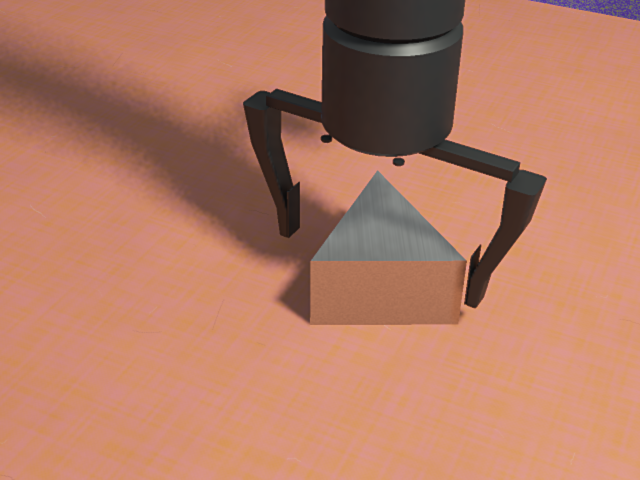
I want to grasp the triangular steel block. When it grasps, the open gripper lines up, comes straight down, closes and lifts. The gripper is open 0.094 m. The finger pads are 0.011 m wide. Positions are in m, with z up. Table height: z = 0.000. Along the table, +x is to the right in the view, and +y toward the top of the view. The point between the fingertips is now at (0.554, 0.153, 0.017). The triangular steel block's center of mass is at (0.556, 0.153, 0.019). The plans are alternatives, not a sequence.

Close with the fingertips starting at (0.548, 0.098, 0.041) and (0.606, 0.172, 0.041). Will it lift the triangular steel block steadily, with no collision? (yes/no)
no

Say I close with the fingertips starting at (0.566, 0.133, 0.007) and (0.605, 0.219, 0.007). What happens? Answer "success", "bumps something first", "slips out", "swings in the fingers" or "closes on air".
bumps something first

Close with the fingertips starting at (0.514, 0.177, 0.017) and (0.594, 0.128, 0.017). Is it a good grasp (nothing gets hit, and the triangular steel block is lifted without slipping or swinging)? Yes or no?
Yes

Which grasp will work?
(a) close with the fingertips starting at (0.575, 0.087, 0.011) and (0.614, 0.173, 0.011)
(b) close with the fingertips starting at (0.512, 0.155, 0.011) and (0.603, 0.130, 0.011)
(b)
